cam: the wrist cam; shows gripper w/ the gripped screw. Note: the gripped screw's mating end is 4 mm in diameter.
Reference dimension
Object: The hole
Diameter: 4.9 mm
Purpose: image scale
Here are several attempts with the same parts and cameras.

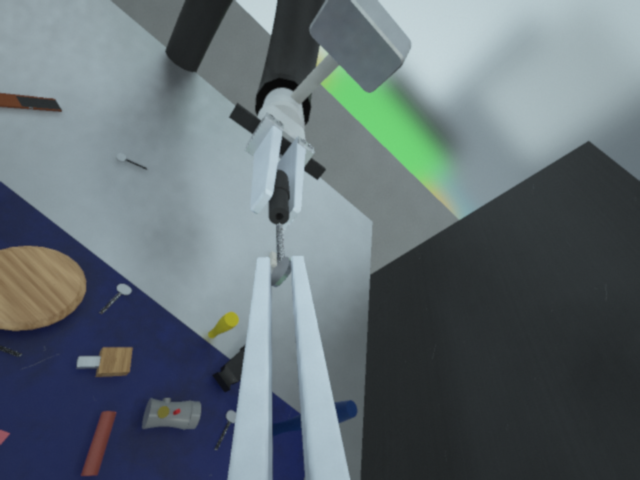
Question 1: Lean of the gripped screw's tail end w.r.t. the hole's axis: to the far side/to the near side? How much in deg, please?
0°
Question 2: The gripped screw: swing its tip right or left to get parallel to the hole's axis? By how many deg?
0°
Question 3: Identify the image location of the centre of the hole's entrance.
(279, 216)
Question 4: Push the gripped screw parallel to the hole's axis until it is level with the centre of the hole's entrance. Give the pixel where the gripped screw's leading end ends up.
(279, 216)
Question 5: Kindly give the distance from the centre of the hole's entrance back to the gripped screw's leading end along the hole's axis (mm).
9.8

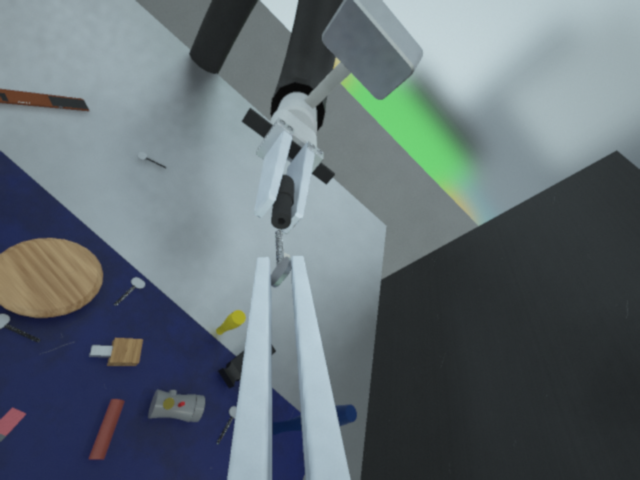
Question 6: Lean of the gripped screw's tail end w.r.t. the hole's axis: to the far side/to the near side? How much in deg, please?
7° to the near side
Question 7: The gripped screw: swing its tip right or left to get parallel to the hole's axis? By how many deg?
4° right
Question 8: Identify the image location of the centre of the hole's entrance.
(281, 221)
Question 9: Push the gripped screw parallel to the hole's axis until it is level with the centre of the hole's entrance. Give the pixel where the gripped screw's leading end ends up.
(279, 220)
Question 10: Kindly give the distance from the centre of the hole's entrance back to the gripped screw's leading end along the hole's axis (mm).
12.1

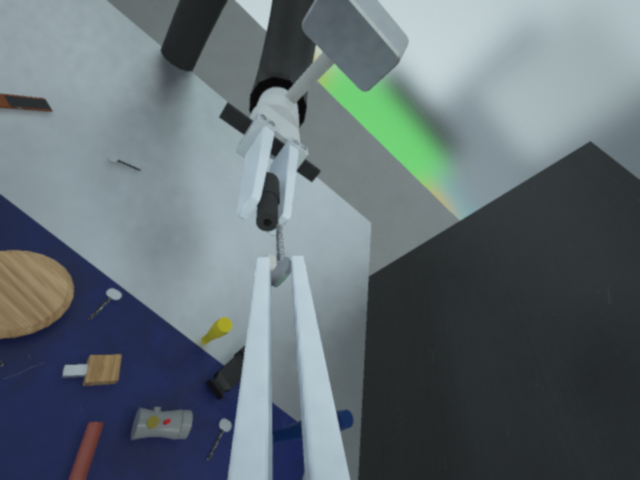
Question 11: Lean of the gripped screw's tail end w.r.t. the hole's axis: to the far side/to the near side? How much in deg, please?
0°
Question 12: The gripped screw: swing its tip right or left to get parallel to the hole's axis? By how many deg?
0°
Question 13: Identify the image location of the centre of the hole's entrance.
(267, 222)
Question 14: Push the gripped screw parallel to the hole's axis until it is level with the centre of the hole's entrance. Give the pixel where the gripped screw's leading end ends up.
(279, 226)
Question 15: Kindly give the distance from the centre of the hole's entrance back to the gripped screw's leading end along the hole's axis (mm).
0.2

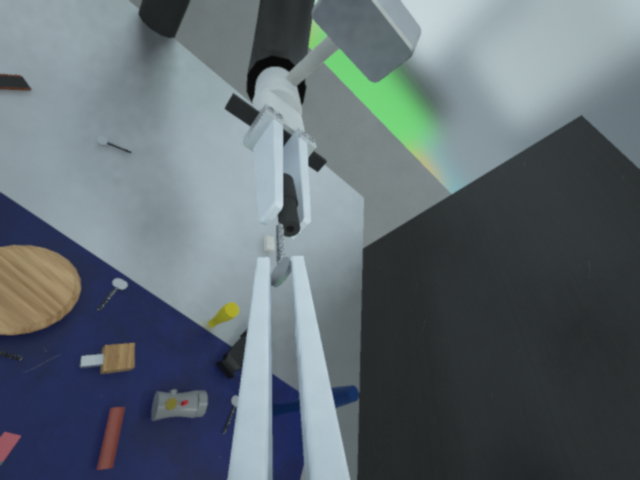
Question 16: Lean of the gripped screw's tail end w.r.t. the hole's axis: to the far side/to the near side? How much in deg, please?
6° to the near side
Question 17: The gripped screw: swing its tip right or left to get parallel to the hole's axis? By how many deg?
2° left
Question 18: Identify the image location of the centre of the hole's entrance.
(289, 229)
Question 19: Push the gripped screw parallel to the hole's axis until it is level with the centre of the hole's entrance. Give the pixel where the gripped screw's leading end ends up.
(279, 226)
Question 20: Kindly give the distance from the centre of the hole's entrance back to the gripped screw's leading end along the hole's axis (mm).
0.3

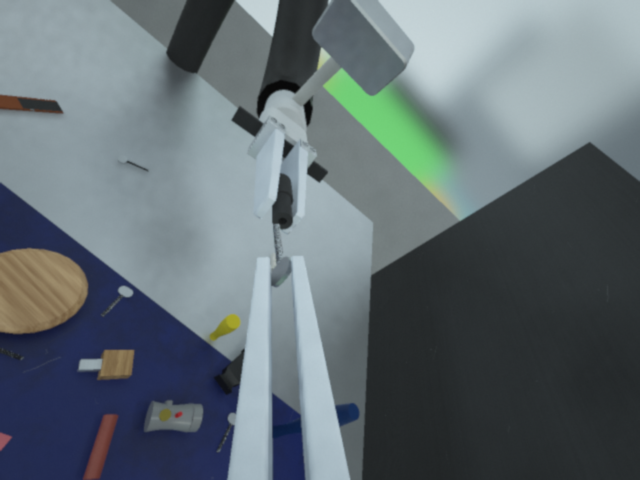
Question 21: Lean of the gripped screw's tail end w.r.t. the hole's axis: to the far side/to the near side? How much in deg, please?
0°
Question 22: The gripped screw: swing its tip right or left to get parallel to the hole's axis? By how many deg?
3° right
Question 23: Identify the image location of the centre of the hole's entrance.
(282, 221)
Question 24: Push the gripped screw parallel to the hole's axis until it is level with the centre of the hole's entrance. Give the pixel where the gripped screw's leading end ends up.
(276, 218)
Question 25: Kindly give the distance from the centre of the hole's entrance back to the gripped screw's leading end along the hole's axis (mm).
7.7

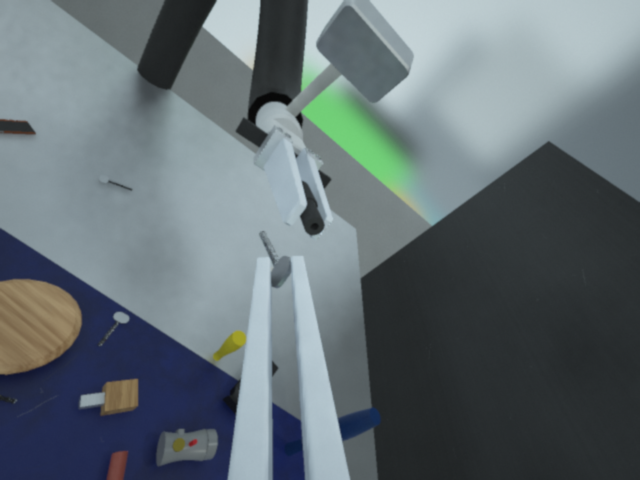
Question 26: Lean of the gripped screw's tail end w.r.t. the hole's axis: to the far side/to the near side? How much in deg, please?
1° to the near side
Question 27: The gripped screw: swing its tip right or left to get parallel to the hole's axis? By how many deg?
9° right
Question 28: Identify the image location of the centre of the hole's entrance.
(314, 226)
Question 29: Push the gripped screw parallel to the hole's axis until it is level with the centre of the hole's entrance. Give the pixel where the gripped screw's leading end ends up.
(262, 232)
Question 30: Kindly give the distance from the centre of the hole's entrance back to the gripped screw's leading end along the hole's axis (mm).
1.2

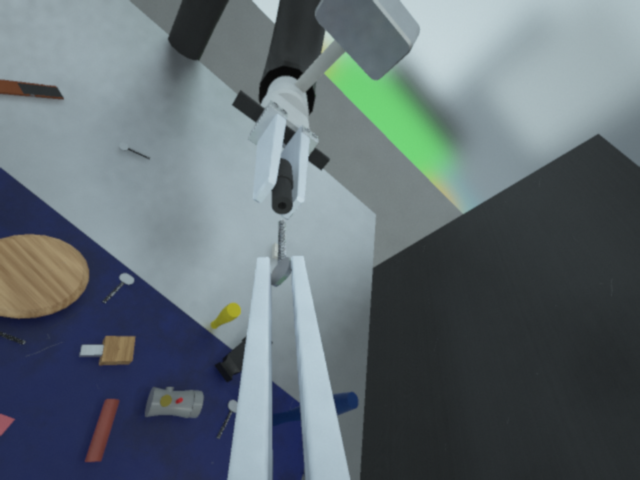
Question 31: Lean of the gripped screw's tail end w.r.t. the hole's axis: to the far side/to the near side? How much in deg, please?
3° to the far side
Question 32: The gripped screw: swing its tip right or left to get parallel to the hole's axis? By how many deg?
2° left
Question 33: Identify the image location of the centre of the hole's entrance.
(282, 205)
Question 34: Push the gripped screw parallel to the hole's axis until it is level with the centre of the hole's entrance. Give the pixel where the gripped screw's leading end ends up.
(281, 211)
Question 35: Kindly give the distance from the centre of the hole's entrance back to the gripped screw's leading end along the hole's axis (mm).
10.9
